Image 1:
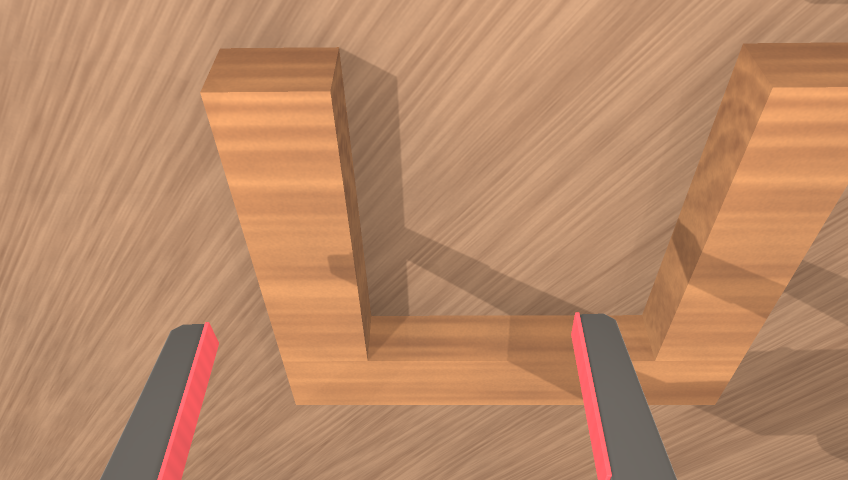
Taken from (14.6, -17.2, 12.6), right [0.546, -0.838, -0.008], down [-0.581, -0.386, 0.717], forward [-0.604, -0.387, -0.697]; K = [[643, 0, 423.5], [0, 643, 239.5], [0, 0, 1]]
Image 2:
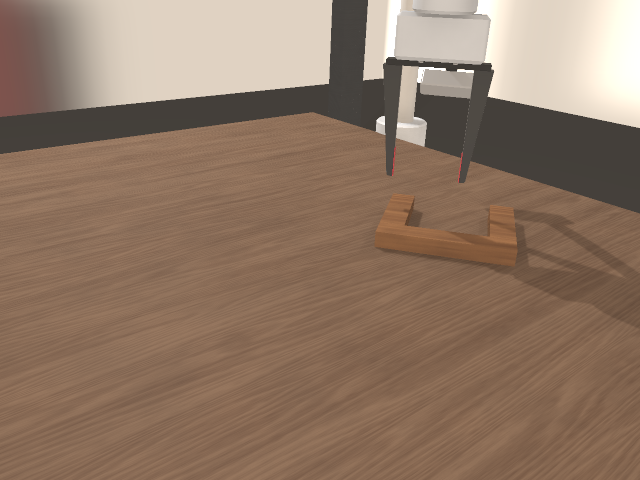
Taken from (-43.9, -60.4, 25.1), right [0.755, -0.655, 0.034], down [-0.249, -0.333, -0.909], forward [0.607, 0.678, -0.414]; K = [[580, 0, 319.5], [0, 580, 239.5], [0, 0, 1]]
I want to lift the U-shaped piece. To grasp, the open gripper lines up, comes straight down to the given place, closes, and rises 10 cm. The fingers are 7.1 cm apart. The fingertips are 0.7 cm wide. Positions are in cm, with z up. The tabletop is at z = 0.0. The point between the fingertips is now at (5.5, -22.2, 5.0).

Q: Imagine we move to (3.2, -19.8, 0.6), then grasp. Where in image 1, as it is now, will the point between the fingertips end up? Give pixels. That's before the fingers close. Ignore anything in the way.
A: (270, 201)

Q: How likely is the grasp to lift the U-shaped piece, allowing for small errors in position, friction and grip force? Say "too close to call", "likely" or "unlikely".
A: likely
